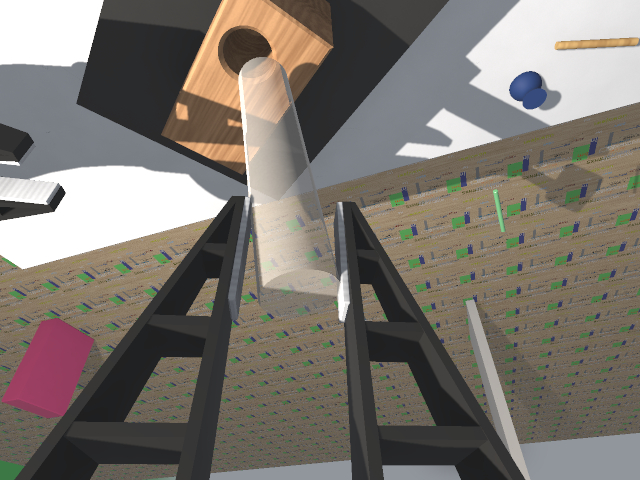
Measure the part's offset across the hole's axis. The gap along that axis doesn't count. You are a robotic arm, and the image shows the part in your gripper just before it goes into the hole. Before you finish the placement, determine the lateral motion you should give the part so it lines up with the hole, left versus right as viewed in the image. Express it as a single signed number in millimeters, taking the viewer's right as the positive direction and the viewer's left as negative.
-9 mm

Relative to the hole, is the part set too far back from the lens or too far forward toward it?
Too far back from the lens, 1 mm.

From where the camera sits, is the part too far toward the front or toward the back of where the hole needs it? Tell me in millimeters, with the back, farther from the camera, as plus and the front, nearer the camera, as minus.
+1 mm

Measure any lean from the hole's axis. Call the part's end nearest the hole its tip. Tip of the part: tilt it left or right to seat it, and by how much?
Right by 9°
